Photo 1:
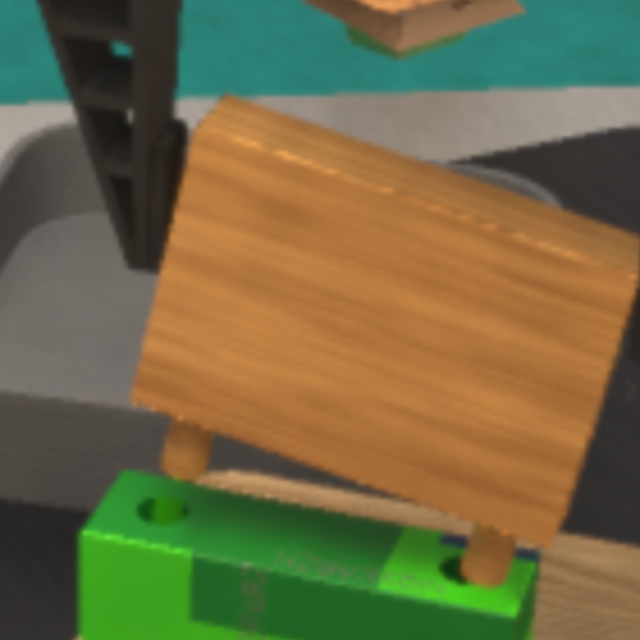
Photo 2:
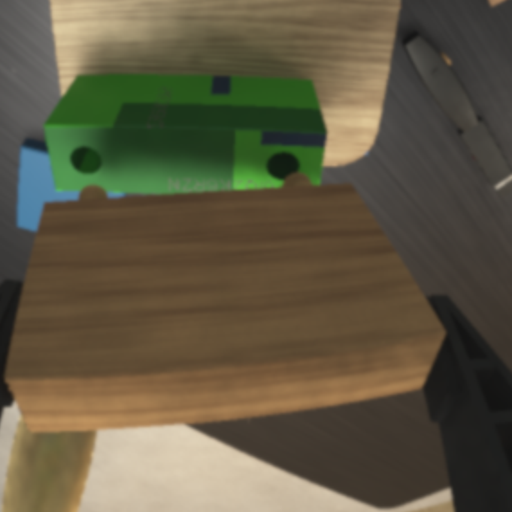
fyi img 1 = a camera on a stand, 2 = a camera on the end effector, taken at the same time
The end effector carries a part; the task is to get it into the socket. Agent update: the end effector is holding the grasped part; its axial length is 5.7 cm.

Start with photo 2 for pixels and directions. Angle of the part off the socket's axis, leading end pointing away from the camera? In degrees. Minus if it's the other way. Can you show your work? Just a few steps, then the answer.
If it were straight, the part would be seen about 36° from end-on
It's seen about 31° from end-on
Its tail end leans 36 - 31 = 5° towards the camera, so its leading end points away from the camera
Answer: 5
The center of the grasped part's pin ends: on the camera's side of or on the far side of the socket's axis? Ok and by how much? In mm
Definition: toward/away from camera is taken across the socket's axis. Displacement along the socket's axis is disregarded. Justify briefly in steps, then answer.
Photo 2: leading end at [196, 189], socket at [182, 162]
Photo 1: leading end at [331, 524], socket at [313, 540]
Let g be the gap along the axis, d the offset away from photo 2's camera, and s the offset to the right in photo 2
s ≈ 4.0 mm
In photo 2 it looks 5.5 mm out along the axis: 0.54 g + 0.84 d - 0.03 s = 5.5
In photo 1 it looks 2.5 mm out along the axis: 0.84 g - 0.51 d - 0.21 s = 2.5
Solving: g = 5.8 mm, d = 3.0 mm
Answer: 3.0 mm to the far side
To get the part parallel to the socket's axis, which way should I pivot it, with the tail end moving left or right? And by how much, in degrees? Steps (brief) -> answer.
Leading end at [196, 189]
50 mm back along its center line: [229, 358]
If it were straight, that would be at [174, 374]
The difference has a component of 51.2 px right
At about 6.44 px/mm, that's 51.2 / 6.44 = 8.0 mm
Its tail end leans asin(8.0 / 50) = 9° that way, so its leading end points left
Answer: 9° left
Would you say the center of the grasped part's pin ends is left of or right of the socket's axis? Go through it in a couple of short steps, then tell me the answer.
Leading end at [196, 189], socket at [182, 162]
Gap along the axis ≈ 5.8 mm
Pushed straight in, it lands at [197, 175]
Its miss has a component of 16.9 px right
Scale that way ≈ 4.23 px/mm
Offset = 16.9 / 4.23 = 4.0 mm
Answer: right
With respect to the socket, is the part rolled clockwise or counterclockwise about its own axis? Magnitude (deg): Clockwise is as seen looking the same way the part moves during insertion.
0°
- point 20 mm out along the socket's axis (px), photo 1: [319, 425]
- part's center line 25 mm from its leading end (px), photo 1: [372, 379]
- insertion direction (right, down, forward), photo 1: [-0.09, 0.85, 0.51]
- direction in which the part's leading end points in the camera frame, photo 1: [-0.27, 0.84, 0.47]
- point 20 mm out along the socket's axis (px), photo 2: [173, 215]
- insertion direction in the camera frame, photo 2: [0.03, -0.61, 0.79]
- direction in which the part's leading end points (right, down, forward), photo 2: [-0.15, -0.55, 0.82]
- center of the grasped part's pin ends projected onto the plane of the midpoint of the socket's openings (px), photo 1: [329, 556]
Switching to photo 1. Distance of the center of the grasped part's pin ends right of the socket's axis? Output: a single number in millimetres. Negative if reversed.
2.6
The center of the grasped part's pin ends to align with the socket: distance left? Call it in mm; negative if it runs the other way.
2.6
